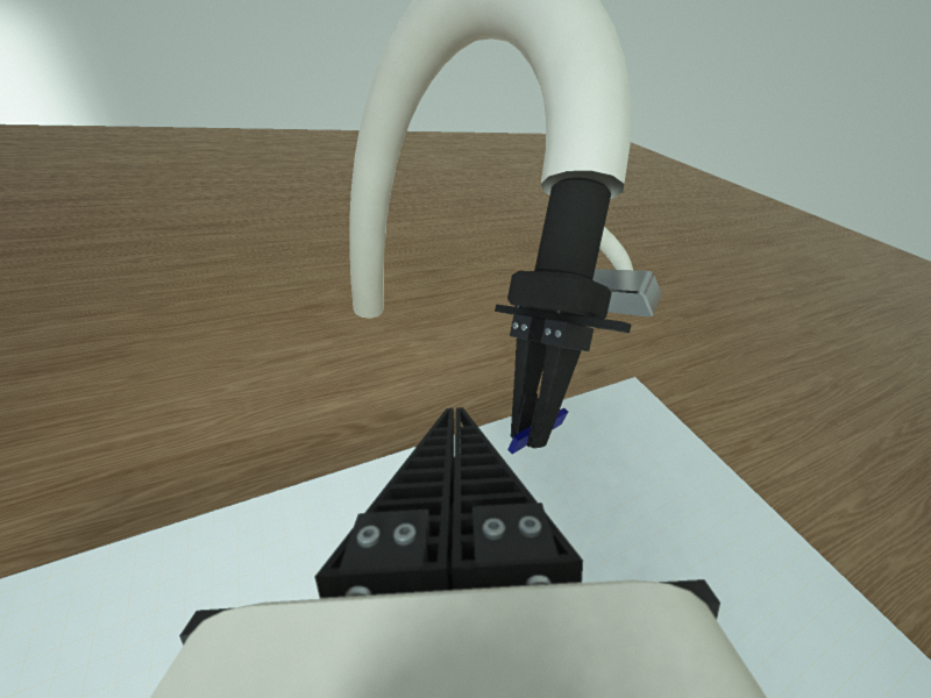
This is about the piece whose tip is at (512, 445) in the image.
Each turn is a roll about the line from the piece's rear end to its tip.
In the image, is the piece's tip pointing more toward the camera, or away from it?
Toward
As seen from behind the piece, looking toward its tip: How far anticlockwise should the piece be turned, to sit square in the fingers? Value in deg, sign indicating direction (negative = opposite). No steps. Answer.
-24.4
